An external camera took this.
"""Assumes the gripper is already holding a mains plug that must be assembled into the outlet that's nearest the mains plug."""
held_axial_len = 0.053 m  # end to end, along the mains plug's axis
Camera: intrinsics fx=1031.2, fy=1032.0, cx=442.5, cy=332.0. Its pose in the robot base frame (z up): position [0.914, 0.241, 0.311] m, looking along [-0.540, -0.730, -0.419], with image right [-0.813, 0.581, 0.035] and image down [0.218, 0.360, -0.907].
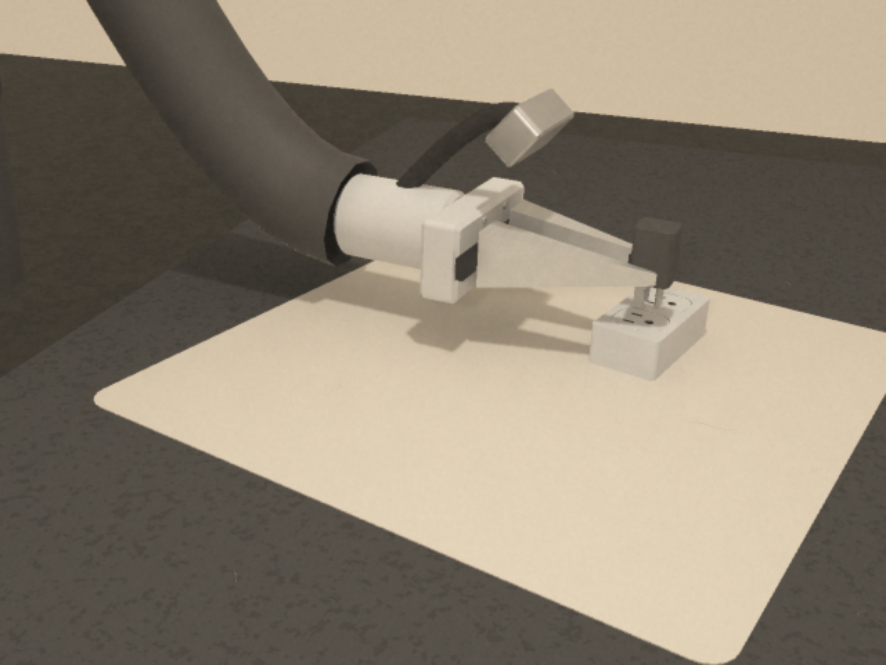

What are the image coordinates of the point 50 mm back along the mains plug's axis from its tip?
(658, 229)

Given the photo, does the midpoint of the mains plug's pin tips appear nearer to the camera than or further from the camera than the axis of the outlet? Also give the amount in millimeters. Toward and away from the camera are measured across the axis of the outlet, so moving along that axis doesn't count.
Nearer, 1 mm

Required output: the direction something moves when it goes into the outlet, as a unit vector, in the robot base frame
[0.00, 0.00, -1.00]

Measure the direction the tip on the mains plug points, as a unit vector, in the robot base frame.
[0.00, 0.00, -1.00]

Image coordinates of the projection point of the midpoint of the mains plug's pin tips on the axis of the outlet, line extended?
(642, 304)

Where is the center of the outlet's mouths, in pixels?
(640, 319)

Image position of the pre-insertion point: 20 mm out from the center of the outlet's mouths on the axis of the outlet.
(644, 290)

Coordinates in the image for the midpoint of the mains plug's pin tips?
(648, 306)

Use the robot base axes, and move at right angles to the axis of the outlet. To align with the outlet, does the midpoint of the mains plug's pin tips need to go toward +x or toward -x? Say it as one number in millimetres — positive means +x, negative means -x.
2

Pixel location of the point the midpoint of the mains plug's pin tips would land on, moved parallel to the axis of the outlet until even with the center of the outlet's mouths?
(646, 320)
